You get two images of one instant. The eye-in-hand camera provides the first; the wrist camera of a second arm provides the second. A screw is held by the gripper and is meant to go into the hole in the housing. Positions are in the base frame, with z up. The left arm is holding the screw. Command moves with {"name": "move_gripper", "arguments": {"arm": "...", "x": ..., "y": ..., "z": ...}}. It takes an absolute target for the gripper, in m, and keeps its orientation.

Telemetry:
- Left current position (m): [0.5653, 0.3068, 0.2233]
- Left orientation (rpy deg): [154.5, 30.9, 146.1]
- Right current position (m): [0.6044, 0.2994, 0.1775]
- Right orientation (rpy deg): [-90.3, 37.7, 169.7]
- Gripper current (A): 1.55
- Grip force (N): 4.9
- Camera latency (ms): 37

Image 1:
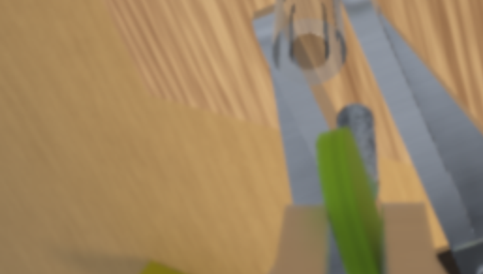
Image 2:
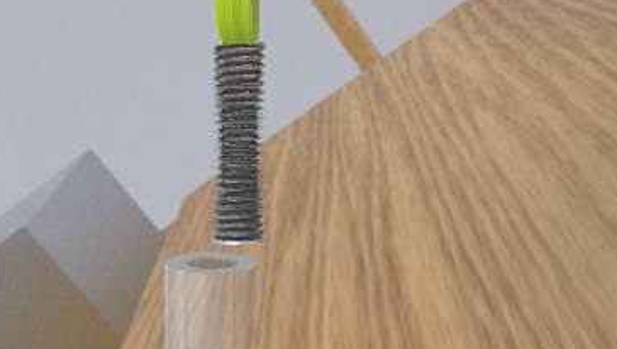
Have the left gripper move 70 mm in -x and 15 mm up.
{"name": "move_gripper", "arguments": {"arm": "left", "x": 0.4953, "y": 0.3068, "z": 0.2383}}
